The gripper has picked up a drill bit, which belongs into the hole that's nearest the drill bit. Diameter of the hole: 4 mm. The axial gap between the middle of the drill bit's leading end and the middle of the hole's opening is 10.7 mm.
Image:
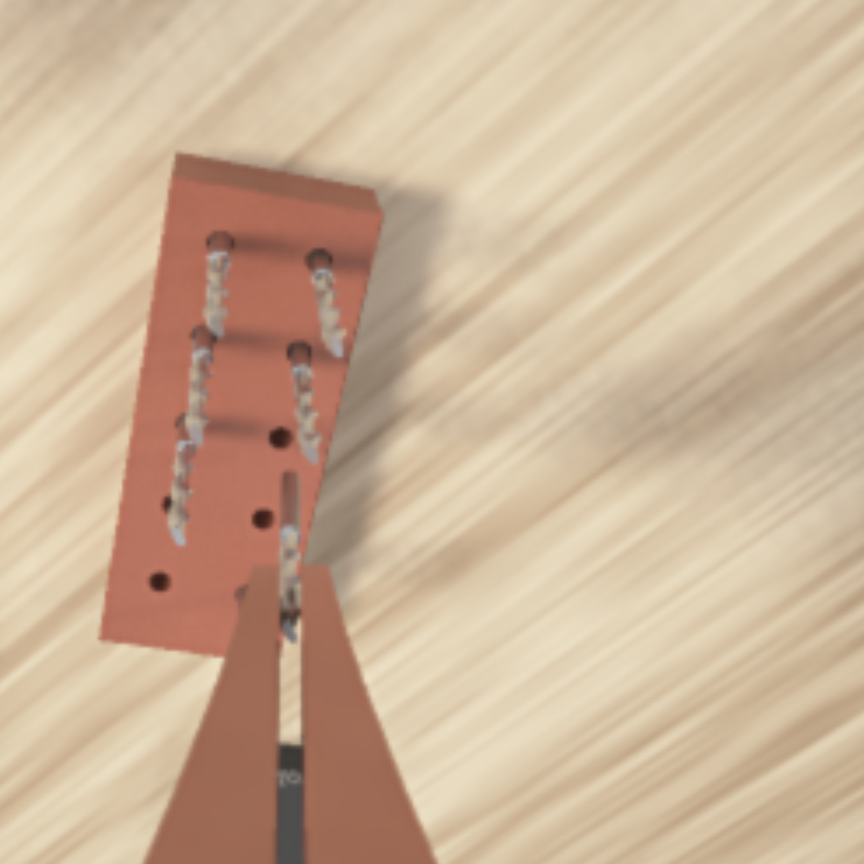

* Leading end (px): (290, 478)
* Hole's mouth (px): (280, 438)
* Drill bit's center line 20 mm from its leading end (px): (290, 533)
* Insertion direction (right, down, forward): [-0.04, -0.43, 0.90]
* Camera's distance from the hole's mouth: 19.1 cm
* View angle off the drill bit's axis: 22°
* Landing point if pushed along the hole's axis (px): (287, 448)
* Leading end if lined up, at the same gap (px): (283, 468)

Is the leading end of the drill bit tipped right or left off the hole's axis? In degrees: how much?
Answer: Right, 2°

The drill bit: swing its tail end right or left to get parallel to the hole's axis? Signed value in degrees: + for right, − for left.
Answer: +2

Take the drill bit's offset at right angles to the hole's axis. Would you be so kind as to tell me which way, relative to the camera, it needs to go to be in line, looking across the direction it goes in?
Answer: Toward the camera

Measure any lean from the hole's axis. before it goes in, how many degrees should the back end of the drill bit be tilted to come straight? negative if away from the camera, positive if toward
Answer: -6°

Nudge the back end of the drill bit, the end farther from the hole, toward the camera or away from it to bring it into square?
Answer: Away from it
